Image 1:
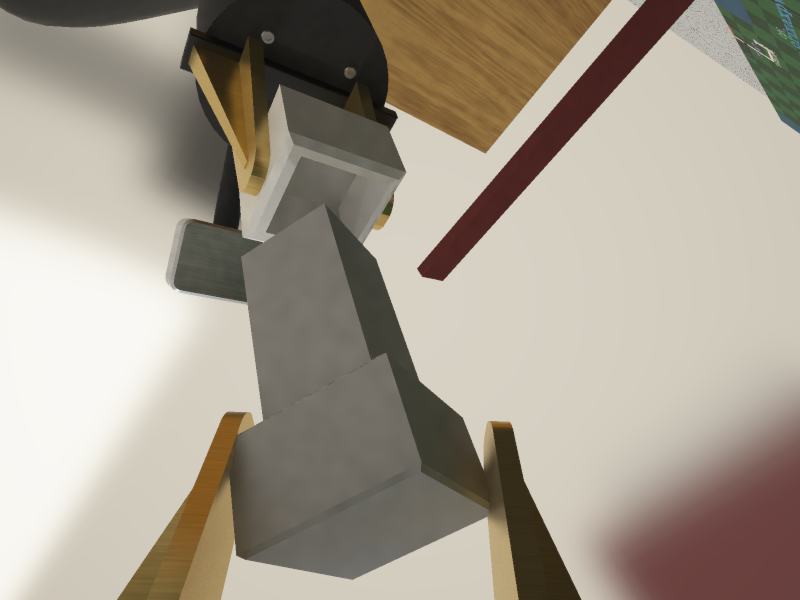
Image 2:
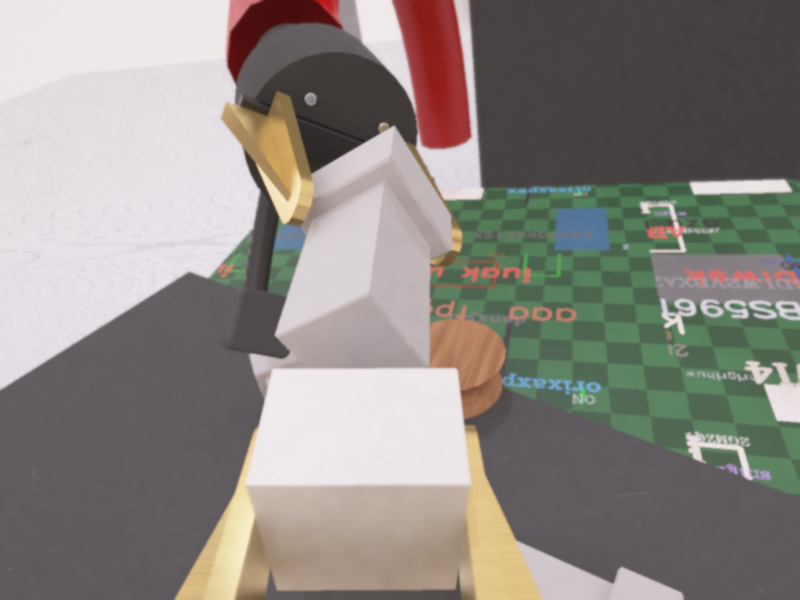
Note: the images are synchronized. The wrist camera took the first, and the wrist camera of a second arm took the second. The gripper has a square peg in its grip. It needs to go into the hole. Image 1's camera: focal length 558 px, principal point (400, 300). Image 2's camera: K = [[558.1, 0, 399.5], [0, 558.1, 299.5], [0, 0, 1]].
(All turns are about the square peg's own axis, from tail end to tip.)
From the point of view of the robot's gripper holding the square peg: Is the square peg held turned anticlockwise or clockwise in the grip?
Anticlockwise
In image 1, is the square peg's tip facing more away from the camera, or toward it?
Away
